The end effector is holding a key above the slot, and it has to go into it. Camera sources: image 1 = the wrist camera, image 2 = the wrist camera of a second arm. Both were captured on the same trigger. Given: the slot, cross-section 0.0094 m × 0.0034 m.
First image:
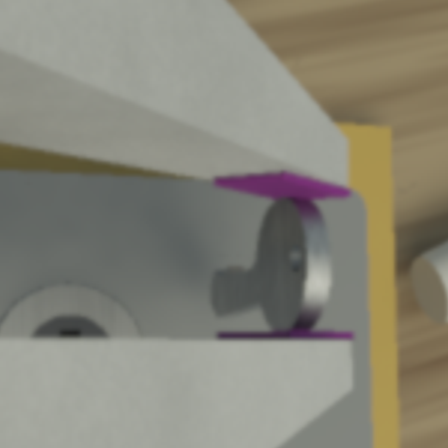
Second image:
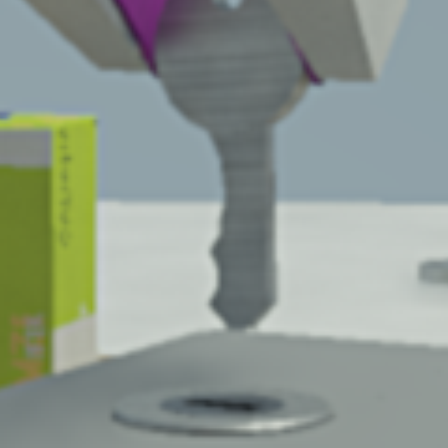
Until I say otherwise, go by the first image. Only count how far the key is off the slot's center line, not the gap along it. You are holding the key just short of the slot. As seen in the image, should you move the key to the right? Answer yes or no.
No
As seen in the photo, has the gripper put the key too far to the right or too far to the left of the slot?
It has put it too far to the right.
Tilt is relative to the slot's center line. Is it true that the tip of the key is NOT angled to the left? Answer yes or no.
no
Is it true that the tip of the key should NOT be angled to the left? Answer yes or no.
yes
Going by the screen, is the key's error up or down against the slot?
The error is up on the screen.
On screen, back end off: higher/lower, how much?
Higher, 4°
